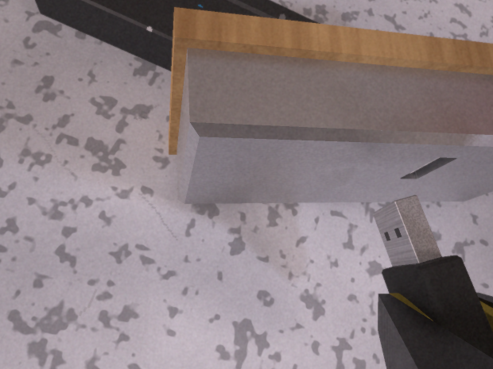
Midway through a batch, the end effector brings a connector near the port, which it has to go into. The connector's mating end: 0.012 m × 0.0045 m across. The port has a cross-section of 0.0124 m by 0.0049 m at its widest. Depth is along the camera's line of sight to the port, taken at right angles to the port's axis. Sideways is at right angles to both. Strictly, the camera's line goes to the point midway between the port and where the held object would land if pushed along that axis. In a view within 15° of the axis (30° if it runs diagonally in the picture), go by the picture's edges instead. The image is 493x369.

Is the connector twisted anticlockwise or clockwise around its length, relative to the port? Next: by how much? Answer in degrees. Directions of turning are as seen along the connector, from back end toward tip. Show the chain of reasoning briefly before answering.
Across its tip, its midline runs from (382, 207) to (403, 201)
Matched to the port, that would run from (383, 206) to (401, 202)
So it's rolled about 14° anticlockwise
Final answer: Anticlockwise, 14°

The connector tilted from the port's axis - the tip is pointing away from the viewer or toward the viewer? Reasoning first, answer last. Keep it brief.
If it were straight, the connector would be seen about 77° from end-on
It's seen about 85° from end-on
Its back end leans 85 - 77 = 8° away from the viewer, so its tip points toward the viewer
Final answer: Toward

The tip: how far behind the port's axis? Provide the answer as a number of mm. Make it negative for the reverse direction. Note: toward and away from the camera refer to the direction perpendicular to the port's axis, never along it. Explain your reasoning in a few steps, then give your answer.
Tip at (392, 204), port at (426, 169)
Gap along the axis ≈ 8.5 mm
Pushed straight in, it lands at (384, 164)
Its miss has a component of 12.8 px toward the viewer
Scale that way ≈ 1.43 px/mm
Offset = 12.8 / 1.43 = 9.0 mm
Final answer: -9.0

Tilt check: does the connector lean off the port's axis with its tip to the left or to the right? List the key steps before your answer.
Tip at (392, 204)
20 mm back along its center line: (431, 305)
If it were straight, that would be at (413, 308)
The difference has a component of 18.0 px to the right
At about 5.98 px/mm, that's 18.0 / 5.98 = 3.0 mm
Its back end leans asin(3.0 / 20) = 9° that way, so its tip points to the left
Final answer: Left

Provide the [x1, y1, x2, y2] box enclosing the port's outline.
[399, 157, 458, 178]

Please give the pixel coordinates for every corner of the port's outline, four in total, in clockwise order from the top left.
(399, 178), (437, 157), (458, 157), (417, 178)

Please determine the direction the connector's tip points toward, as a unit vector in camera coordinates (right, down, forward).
[-0.26, -0.94, 0.23]
